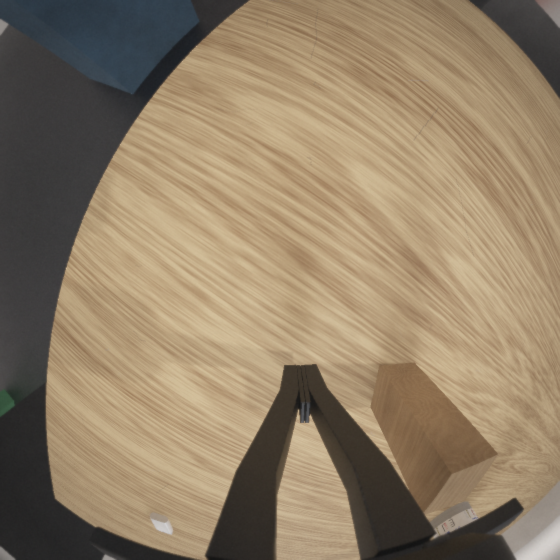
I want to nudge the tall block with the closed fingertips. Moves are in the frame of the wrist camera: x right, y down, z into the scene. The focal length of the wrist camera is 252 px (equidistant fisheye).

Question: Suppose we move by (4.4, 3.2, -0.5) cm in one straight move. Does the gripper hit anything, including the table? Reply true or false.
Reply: true
